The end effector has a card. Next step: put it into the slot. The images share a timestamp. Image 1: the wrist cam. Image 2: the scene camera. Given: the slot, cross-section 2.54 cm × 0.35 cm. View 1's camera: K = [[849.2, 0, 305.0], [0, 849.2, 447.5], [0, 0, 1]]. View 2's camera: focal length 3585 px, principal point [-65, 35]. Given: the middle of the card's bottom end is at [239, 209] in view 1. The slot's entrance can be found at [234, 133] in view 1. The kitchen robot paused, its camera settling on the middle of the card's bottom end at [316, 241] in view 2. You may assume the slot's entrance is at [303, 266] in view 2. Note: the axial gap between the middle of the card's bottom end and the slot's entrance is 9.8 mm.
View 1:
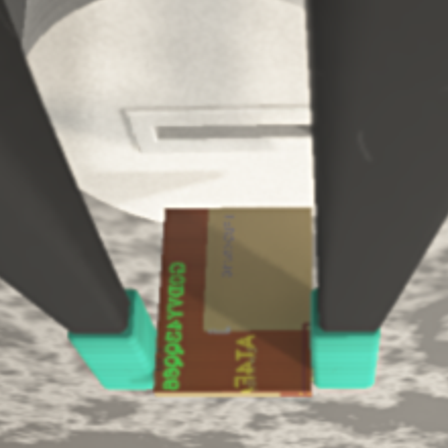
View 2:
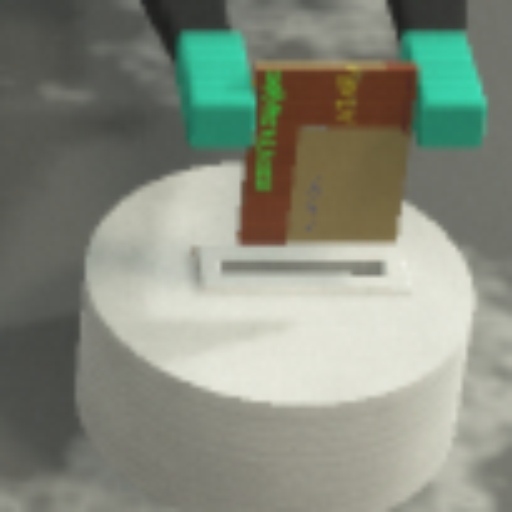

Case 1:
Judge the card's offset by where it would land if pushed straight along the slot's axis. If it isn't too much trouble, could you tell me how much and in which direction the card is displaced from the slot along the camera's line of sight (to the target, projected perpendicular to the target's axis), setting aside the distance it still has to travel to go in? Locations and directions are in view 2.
6.1 mm toward the camera

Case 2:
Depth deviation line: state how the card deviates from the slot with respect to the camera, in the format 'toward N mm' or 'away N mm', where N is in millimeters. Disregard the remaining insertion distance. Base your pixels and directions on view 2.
toward 6.1 mm

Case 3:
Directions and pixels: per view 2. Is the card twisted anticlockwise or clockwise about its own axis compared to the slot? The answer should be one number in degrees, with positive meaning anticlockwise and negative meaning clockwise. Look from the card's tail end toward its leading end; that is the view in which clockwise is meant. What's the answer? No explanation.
0

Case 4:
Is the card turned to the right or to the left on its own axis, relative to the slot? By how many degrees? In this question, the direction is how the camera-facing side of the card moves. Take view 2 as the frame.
0°

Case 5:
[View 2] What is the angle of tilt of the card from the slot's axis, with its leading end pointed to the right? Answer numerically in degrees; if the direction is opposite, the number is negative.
1
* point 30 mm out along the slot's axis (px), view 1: [230, 307]
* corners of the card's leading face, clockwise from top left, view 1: [164, 207], [312, 205], [313, 212], [166, 214]
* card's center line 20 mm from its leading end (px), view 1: [235, 322]
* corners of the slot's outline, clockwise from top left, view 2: [219, 259], [383, 259], [386, 273], [222, 273]
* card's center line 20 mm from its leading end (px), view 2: [329, 132]
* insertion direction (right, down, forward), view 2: [-0.04, 0.82, 0.57]
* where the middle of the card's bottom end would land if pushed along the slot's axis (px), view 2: [310, 292]
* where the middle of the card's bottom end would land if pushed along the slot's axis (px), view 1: [240, 157]

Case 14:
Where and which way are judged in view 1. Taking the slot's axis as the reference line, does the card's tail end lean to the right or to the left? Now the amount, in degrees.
0°
